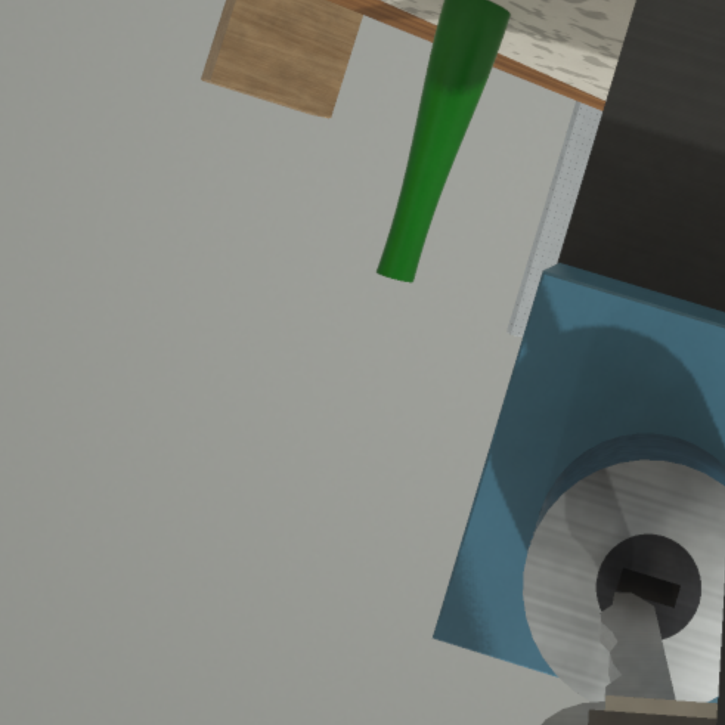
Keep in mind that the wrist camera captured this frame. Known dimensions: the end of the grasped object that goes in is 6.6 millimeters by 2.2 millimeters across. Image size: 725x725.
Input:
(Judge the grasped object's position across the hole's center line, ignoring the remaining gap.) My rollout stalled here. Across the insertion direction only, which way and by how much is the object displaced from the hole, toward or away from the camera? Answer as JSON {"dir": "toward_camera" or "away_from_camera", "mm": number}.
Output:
{"dir": "away_from_camera", "mm": 0.9}
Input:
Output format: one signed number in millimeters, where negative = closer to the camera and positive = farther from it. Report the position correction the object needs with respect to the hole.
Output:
-0.9
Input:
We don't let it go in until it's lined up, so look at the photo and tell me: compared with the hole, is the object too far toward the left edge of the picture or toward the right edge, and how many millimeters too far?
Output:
Toward the left edge, 3.1 mm
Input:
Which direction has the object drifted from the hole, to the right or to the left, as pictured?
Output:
It has drifted to the left.
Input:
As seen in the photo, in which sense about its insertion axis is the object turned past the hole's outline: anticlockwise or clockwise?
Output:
anticlockwise
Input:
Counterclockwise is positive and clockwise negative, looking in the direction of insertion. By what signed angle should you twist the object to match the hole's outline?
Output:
-13°
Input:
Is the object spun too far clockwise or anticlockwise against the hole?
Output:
anticlockwise
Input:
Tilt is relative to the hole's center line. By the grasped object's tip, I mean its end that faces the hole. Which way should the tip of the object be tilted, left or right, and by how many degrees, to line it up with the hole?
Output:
Right, 5 degrees
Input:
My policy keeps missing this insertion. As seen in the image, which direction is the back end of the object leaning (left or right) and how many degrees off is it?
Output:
Right, 5 degrees
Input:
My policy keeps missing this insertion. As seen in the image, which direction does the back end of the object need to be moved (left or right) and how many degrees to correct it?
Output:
Left, 5 degrees
